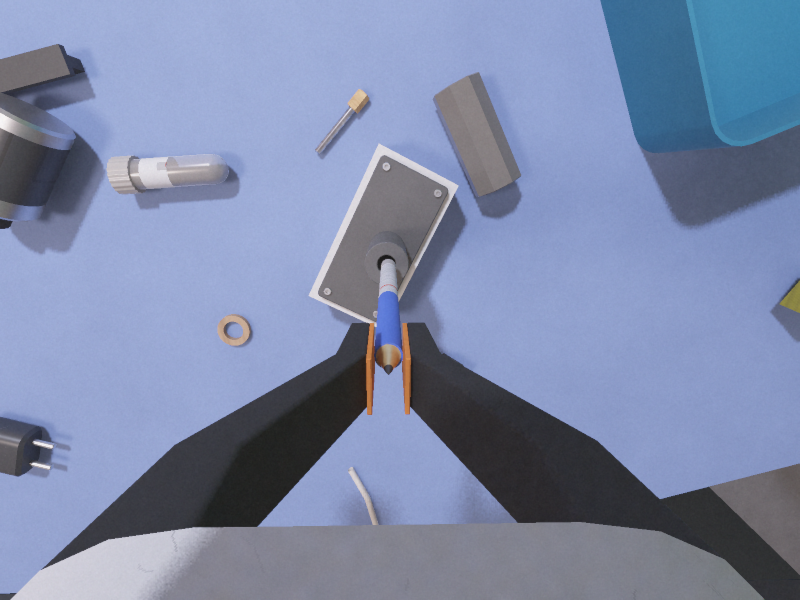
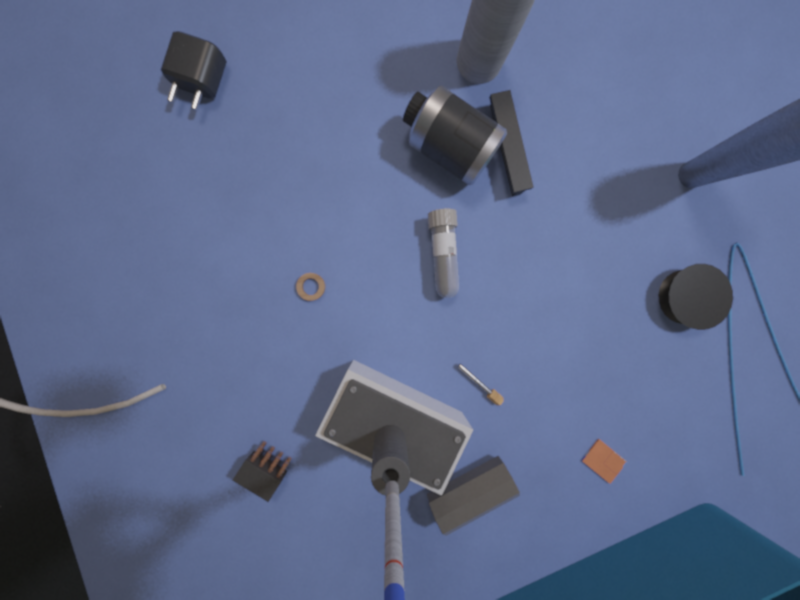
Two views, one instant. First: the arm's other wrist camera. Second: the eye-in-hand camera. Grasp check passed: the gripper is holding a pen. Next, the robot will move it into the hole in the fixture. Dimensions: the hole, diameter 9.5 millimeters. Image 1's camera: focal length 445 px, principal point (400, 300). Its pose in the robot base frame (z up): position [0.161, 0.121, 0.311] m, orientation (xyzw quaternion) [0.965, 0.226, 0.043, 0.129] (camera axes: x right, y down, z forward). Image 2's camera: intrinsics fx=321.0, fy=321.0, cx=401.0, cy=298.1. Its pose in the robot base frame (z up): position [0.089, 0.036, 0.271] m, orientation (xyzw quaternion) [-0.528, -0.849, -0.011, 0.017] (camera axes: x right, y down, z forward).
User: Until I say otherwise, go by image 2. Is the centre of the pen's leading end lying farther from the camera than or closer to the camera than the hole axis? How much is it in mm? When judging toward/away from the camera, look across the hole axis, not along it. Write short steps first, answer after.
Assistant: Leading end at (392, 486), hole at (390, 477)
Gap along the axis ≈ 7.5 mm
Pushed straight in, it lands at (391, 478)
Its miss has a component of 1.6 px farther from the camera
Scale that way ≈ 1.76 px/mm
Offset = 1.6 / 1.76 = 0.9 mm
Answer: Farther, 0.9 mm
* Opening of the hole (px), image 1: (386, 264)
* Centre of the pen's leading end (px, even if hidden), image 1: (388, 265)
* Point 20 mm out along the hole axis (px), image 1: (386, 272)
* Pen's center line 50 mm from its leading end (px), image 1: (388, 291)
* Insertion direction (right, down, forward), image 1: [-0.03, -0.27, 0.96]
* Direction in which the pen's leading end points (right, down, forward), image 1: [-0.03, -0.27, 0.96]
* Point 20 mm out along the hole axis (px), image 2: (390, 499)
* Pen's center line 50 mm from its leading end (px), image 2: (393, 561)
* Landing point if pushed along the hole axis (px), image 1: (388, 262)
